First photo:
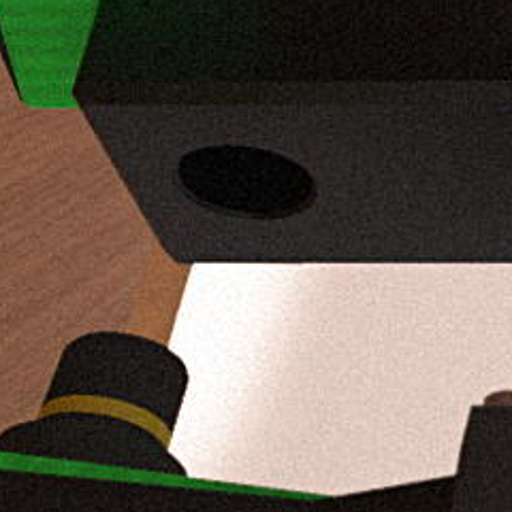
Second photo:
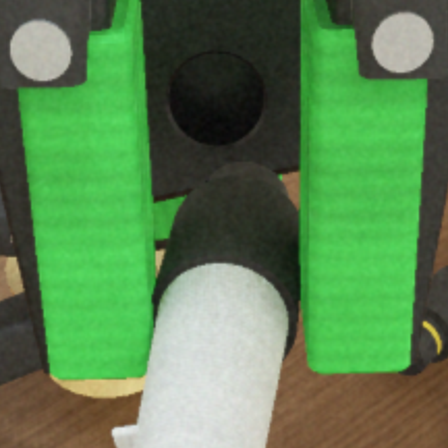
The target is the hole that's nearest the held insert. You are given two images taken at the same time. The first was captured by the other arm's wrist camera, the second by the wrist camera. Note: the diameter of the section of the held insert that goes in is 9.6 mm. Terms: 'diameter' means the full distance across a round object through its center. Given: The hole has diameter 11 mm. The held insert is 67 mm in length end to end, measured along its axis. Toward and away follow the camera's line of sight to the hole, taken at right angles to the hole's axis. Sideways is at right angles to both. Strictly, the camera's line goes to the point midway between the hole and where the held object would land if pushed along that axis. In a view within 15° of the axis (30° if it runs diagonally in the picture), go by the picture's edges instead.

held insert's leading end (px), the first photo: (128, 363)
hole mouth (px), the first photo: (245, 184)
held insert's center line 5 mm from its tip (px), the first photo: (108, 421)
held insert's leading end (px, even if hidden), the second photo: (245, 201)
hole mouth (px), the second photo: (216, 101)
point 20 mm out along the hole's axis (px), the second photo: (216, 159)
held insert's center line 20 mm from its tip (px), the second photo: (228, 292)
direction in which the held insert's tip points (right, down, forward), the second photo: [0.09, -0.54, 0.83]
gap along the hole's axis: 0.0154 m
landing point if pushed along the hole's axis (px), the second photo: (243, 153)
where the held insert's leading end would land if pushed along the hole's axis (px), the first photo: (168, 194)
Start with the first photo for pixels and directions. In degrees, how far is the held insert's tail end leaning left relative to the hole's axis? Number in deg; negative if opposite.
+5
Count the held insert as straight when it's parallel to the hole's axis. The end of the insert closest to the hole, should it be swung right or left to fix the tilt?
It should be swung left.
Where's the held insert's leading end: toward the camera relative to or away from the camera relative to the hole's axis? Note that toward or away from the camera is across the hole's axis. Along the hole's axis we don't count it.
away
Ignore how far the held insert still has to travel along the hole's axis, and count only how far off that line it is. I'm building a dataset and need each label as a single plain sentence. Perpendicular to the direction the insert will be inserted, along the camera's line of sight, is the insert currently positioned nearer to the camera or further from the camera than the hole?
It is positioned further from the camera.
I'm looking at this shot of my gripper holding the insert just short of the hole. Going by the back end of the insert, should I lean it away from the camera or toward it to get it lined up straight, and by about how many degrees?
Away from the camera, 5°
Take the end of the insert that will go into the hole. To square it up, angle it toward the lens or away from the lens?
Toward the lens
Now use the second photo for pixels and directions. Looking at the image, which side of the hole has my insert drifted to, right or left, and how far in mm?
Right, 3.0 mm
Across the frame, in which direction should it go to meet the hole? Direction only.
left
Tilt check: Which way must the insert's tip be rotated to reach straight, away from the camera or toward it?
The tip must be rotated 4° away from the camera.
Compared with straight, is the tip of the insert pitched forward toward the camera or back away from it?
The tip is pitched forward toward the camera.
